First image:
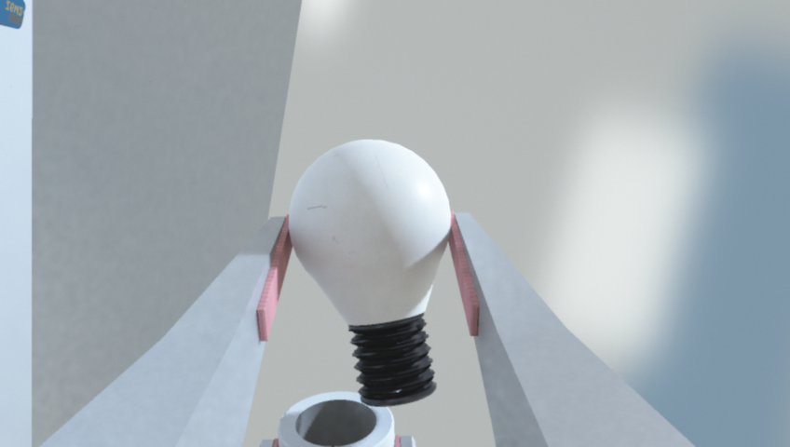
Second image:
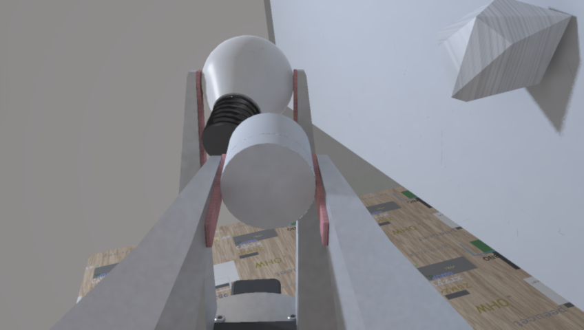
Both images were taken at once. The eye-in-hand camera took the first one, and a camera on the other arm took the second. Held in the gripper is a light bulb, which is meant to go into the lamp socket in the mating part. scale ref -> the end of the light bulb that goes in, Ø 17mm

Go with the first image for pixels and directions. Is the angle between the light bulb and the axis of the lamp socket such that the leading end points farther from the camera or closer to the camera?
closer
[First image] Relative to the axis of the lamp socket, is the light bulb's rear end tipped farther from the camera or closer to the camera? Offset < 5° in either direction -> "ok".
farther
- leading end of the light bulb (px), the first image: (398, 395)
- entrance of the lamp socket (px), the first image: (336, 421)
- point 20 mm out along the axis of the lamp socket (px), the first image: (332, 337)
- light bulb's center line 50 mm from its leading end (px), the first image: (360, 162)
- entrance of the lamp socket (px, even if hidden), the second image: (269, 151)
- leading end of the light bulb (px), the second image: (226, 145)
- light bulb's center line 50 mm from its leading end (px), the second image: (253, 65)
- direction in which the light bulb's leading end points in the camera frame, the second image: [-0.11, 0.65, -0.75]
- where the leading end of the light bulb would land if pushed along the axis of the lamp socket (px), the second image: (224, 152)
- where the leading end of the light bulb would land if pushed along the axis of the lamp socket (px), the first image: (399, 420)
